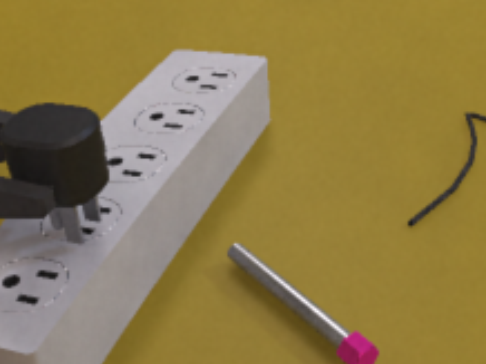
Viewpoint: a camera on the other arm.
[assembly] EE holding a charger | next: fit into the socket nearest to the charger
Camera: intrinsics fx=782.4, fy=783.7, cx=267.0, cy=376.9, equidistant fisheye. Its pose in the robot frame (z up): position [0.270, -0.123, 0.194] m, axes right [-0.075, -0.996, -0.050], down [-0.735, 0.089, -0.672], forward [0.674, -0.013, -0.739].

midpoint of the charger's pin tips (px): (72, 229)
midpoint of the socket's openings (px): (80, 218)
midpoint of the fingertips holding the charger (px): (76, 173)
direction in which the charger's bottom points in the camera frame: [0.02, 0.65, 0.76]
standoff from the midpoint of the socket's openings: 1.8 mm
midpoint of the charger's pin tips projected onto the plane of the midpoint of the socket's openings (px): (73, 233)
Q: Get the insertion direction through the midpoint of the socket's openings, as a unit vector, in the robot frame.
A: [0.00, 0.00, -1.00]
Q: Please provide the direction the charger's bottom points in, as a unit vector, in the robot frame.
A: [0.03, 0.02, -1.00]
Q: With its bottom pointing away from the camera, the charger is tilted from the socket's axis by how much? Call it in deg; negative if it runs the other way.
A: 2
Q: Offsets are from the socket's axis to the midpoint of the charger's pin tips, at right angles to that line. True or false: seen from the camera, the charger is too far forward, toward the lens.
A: True
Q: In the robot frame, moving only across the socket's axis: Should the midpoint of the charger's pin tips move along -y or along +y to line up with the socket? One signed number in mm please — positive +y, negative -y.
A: -1.4
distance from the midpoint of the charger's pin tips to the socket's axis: 9.0 mm
